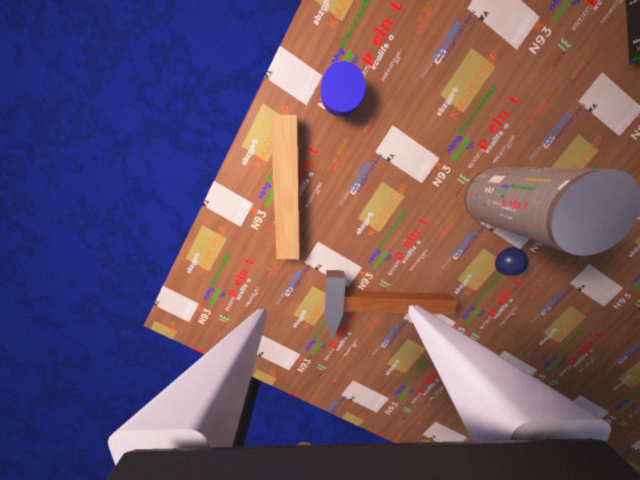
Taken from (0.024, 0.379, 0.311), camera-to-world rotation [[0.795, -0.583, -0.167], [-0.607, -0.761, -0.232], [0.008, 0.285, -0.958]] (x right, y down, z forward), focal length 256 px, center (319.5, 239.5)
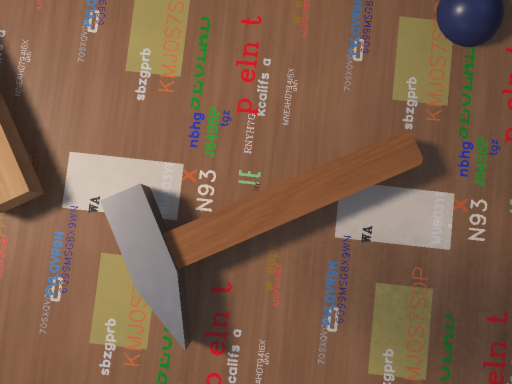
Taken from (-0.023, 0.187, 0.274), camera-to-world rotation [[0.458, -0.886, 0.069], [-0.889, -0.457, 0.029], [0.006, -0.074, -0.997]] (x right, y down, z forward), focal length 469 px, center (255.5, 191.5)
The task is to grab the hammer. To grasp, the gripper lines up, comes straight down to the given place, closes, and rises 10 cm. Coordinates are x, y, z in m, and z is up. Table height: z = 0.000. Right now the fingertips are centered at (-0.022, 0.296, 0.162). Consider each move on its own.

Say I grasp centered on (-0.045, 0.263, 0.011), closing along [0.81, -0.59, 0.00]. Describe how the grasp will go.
It's held firmly, and lifts cleanly.

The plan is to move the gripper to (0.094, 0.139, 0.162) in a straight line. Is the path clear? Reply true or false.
true

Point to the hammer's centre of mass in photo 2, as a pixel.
(164, 248)

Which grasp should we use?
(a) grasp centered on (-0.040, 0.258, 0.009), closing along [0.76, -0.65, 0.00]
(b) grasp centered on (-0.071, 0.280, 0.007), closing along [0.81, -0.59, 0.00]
(a)

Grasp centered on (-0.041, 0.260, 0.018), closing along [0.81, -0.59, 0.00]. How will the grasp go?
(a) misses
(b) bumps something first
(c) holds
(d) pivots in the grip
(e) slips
c

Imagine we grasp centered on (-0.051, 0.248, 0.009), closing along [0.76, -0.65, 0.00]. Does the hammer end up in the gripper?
Yes

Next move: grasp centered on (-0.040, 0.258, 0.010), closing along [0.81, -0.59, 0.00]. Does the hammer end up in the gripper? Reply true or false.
true

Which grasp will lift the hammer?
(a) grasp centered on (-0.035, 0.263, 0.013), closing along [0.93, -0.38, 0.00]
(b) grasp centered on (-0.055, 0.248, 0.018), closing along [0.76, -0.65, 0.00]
(b)
